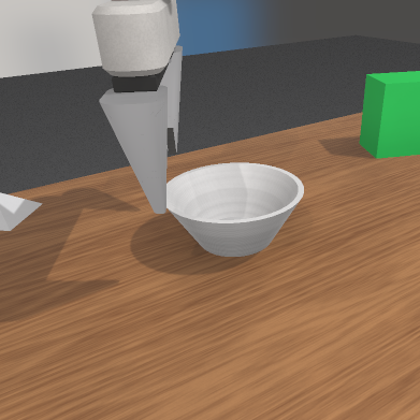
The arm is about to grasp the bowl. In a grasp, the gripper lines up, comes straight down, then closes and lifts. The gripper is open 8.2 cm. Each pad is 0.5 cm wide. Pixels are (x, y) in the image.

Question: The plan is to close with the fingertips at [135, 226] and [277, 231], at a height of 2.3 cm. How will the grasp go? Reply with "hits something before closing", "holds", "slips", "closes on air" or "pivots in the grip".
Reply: hits something before closing
